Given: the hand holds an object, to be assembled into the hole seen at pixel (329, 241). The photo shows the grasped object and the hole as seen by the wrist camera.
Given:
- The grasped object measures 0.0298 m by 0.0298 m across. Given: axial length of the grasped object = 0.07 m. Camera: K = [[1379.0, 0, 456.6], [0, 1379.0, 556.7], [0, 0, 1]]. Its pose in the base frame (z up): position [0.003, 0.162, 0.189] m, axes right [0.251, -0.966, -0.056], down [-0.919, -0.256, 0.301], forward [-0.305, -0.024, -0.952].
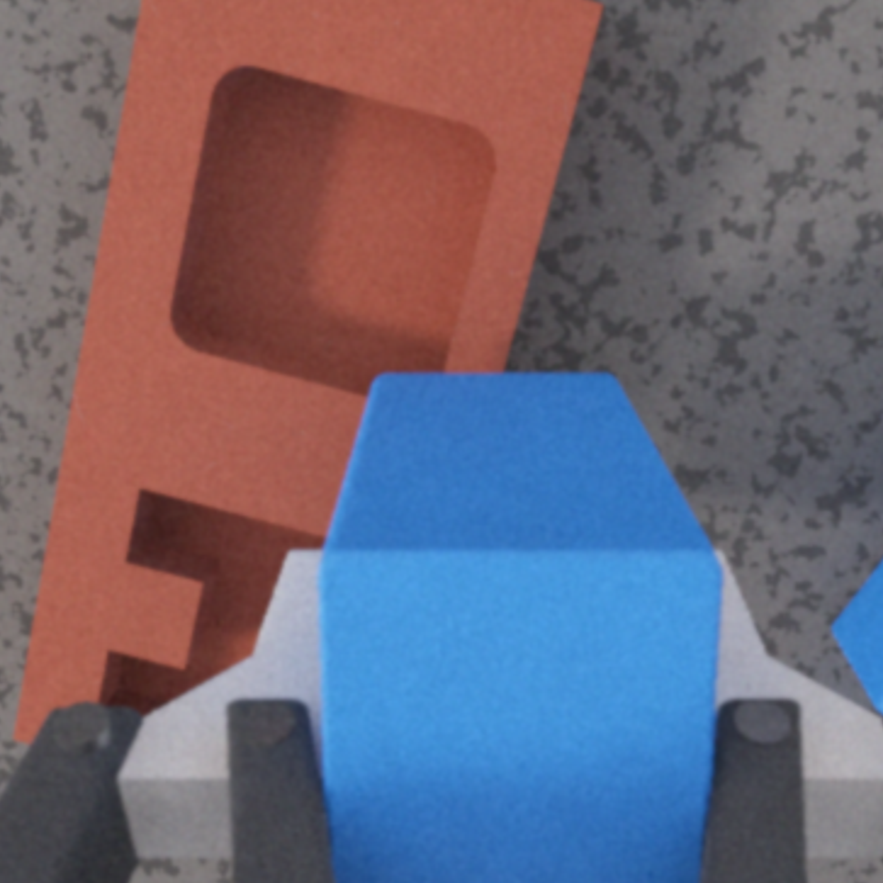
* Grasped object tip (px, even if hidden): [494, 491]
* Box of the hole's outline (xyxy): [163, 56, 505, 414]
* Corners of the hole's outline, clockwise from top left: [218, 56], [505, 134], [432, 414], [163, 342]
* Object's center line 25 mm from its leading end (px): [500, 554]
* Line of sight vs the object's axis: 15.7 degrees
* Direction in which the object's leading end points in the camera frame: [0.00, -0.32, 0.95]
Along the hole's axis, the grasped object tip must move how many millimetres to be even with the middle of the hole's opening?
Unclear from nearly end-on: roughly 0 to 16 mm. A look from the side would settle it.
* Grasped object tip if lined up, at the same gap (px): [319, 247]
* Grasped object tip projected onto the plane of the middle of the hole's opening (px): [496, 475]
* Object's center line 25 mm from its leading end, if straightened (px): [487, 551]
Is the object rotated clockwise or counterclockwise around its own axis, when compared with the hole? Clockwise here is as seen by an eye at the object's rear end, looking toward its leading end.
Counterclockwise
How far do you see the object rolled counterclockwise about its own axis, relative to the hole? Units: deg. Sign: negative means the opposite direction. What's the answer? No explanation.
14.6
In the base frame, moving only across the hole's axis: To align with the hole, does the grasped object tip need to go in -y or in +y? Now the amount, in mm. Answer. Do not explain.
27.8 mm +y
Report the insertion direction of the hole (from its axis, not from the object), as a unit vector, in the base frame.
[0.00, 0.00, -1.00]
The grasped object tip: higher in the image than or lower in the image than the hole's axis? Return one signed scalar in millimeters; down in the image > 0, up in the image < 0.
29.6
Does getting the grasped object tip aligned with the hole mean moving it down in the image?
No
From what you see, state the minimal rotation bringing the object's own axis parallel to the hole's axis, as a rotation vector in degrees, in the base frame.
[-3, 0, 0]
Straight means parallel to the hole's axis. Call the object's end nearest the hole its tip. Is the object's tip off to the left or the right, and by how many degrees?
The left, 3.2°
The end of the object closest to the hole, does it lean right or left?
It leans left.
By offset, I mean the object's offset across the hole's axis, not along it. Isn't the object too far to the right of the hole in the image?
Yes
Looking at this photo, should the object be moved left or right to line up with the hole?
It should be moved left.
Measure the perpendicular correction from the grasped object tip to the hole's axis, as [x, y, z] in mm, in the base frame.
[23.4, 27.8, 0.0]
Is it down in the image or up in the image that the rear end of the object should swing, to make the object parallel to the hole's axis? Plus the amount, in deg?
0.8 degrees up
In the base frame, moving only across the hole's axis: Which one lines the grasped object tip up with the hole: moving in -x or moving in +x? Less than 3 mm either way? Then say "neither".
+x
